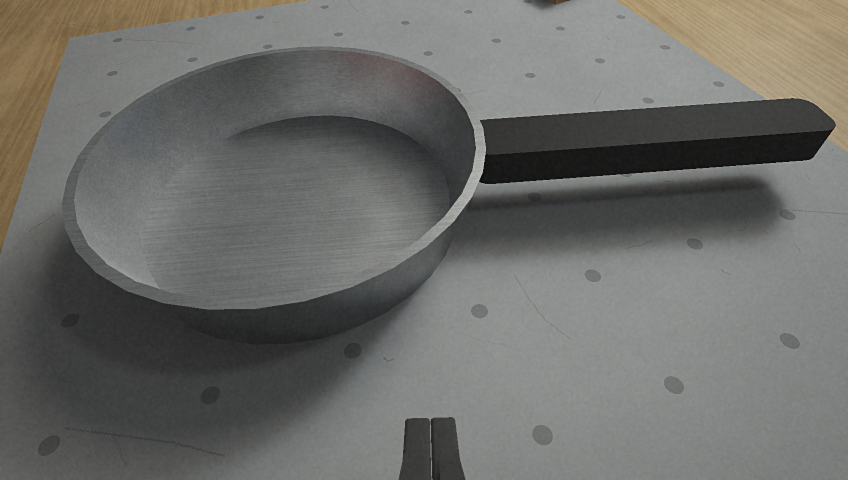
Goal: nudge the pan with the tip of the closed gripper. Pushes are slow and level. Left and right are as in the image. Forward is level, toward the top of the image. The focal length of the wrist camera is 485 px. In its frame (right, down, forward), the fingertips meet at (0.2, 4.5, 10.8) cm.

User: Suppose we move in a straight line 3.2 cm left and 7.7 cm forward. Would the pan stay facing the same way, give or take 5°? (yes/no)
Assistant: yes
